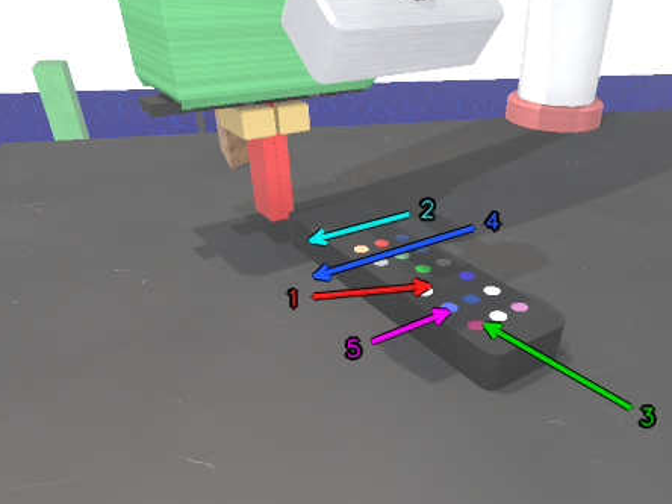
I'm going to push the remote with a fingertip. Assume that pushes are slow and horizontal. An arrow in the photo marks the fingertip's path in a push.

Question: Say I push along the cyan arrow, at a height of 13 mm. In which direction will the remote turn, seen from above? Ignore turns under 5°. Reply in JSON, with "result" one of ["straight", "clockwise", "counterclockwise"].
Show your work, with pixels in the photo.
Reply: The push goes from [407, 214] to [312, 240].
In the photo, it goes mostly left.
The center of mass is at [406, 275]. Projected to the push's height, it's at [406, 267].
The push's line passes above the center of mass.
Pushing left, above the center of mass, turns it counterclockwise.
Answer: {"result": "counterclockwise"}
